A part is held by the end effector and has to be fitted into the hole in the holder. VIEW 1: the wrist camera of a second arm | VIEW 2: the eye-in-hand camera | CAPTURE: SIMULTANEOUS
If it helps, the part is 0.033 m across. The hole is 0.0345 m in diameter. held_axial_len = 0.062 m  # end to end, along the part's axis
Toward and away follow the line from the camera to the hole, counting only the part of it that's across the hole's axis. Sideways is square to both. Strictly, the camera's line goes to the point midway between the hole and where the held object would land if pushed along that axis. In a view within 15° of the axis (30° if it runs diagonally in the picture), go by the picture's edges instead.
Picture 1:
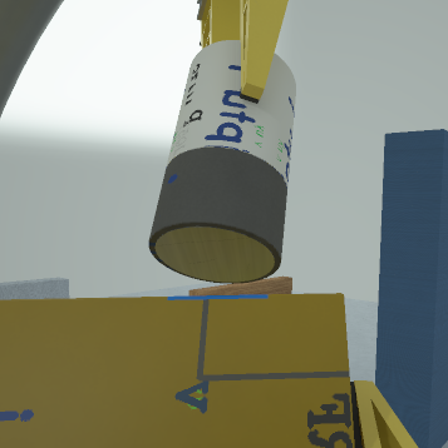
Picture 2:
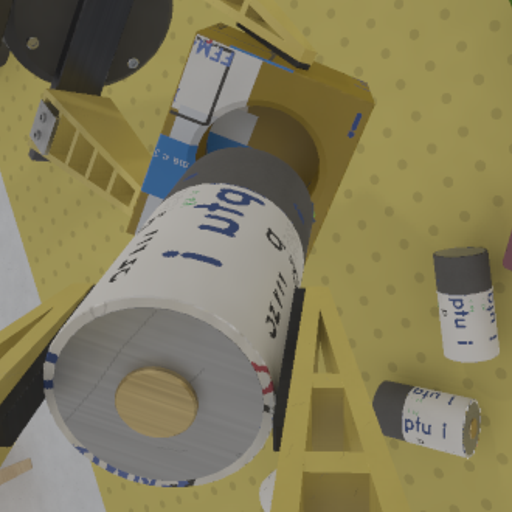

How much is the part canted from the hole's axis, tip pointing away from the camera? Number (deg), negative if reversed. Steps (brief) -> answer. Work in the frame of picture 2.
Tip at (243,212)
50 mm back along its center line: (181,348)
If it were straight, that would be at (198,331)
The difference has a component of 22.1 px further from the camera
At about 5.62 px/mm, that's 22.1 / 5.62 = 3.9 mm
Its back end leans asin(3.9 / 50) = 4° that way, so its tip points nearer to the camera
Final answer: -4

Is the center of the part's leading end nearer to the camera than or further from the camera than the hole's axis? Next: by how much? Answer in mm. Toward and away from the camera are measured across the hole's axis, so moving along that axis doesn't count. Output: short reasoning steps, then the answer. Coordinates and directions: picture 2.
Picture 2: tip at (243,212), hole at (256,168)
Picture 1: tip at (215,257), hole at (194,346)
Let g be the gap along the axis, d the offset away from picture 2's camera, and s the offset to the right in picture 2
s ≈ 0.9 mm
In picture 2 it looks 10.6 mm out along the axis: 0.32 g + 0.95 d - 0.01 s = 10.6
In picture 1 it looks 22.3 mm out along the axis: 0.95 g + 0.06 d - 0.32 s = 22.3
Solving: g = 23.6 mm, d = 3.2 mm
Final answer: 3.2 mm further

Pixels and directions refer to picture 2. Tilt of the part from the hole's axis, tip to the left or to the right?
Right
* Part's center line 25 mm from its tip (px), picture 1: (228,177)
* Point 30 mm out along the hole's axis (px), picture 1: (204,234)
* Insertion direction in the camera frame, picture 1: [0.04, 0.87, -0.49]
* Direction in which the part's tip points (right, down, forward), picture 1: [-0.04, 0.89, -0.46]
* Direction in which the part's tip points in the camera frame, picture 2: [0.05, -0.31, 0.95]
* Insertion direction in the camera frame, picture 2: [-0.01, -0.25, 0.97]
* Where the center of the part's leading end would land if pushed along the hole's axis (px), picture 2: (255,180)
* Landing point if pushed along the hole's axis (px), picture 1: (209,347)
